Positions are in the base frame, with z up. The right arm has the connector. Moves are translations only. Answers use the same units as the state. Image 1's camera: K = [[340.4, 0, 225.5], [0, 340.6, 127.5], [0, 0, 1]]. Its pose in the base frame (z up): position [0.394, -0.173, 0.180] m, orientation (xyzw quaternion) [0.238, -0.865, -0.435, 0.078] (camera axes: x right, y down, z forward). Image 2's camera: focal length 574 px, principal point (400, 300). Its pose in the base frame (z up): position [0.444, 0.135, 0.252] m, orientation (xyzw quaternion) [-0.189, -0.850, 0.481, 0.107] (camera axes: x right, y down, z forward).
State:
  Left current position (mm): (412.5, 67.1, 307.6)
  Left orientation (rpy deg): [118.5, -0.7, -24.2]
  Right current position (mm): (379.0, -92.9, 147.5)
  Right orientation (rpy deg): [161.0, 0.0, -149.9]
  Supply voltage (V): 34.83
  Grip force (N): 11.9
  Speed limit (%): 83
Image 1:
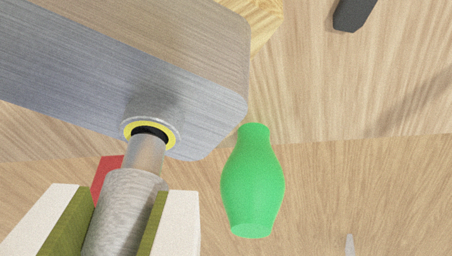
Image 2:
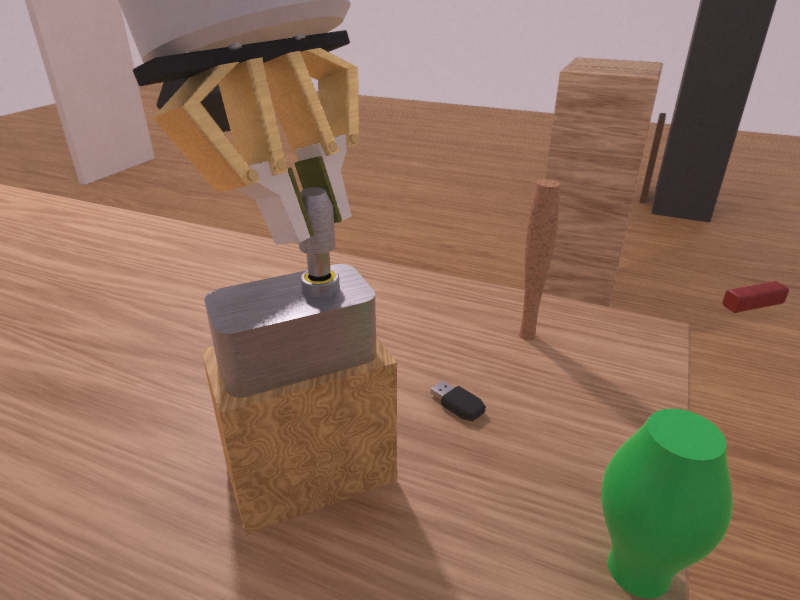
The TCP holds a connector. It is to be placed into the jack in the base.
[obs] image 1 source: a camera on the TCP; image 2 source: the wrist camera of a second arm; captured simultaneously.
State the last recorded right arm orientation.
[161.0, 0.0, -149.9]
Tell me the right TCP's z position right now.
147.5
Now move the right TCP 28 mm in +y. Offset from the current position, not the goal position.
(0.0, 28.0, 0.0)
